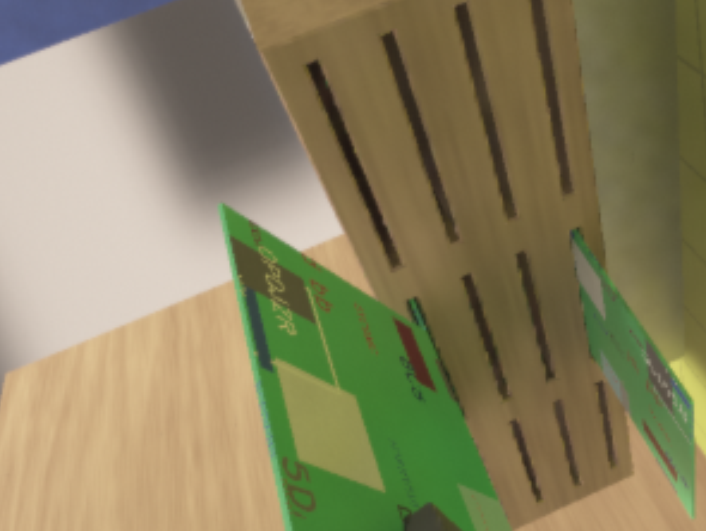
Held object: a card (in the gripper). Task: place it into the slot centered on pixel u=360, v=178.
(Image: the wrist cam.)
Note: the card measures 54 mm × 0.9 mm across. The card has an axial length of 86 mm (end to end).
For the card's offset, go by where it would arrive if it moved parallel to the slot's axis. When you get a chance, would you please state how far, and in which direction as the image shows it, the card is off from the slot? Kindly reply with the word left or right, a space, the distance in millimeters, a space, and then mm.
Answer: left 10.8 mm
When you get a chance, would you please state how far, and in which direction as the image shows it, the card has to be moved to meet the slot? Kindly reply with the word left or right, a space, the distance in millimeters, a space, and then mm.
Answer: right 10.8 mm
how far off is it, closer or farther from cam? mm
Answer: farther, 1.9 mm
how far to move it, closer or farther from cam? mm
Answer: closer, 1.9 mm
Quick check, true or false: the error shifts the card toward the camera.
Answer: False
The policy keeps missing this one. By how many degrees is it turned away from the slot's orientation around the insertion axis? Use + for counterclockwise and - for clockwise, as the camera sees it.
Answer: 24°
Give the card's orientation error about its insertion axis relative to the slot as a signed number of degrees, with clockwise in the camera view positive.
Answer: -24°
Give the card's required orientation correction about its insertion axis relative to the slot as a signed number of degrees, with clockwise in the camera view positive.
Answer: 24°
